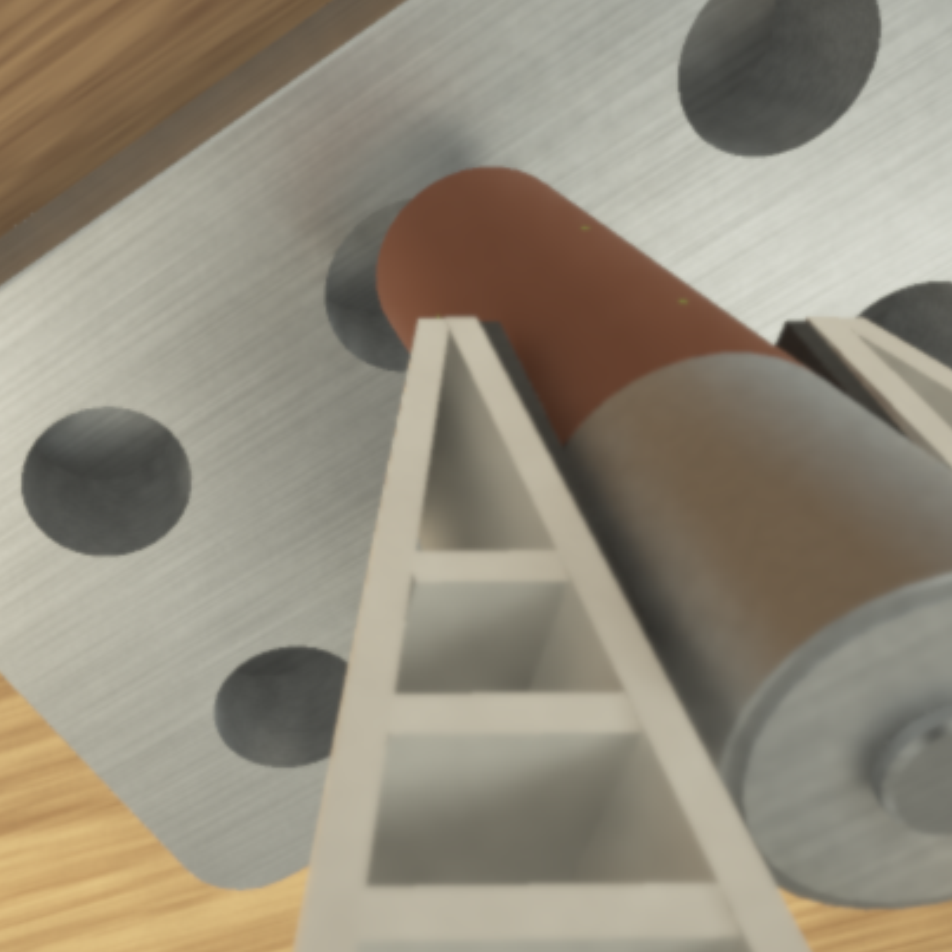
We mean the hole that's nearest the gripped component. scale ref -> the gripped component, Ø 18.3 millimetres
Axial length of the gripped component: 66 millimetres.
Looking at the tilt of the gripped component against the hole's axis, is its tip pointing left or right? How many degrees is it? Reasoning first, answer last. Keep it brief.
Tip at (475, 264)
50 mm back along its center line: (758, 561)
If it were straight, that would be at (767, 563)
The difference has a component of 9.6 px left
At about 18.68 px/mm, that's 9.6 / 18.68 = 0.5 mm
Its tail end leans asin(0.5 / 50) = 1° that way, so its tip points right
=> Right, 1 degree
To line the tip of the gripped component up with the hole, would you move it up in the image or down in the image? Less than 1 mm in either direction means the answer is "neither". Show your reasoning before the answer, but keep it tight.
Tip at (475, 264), hole at (416, 287)
Gap along the axis ≈ 10.2 mm
Pushed straight in, it lands at (443, 232)
Its miss has a component of 55.2 px up in the image
Scale that way ≈ 9.66 px/mm
Offset = 55.2 / 9.66 = 5.7 mm
=> Down
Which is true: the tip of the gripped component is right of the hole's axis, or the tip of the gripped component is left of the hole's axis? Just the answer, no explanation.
Right
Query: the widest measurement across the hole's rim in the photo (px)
191 px
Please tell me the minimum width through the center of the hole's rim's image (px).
166 px
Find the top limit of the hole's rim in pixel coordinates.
(427, 196)
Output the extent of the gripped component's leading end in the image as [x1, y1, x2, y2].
[376, 165, 576, 357]
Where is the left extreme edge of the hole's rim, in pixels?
(324, 288)
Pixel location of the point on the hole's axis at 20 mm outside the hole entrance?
(478, 364)
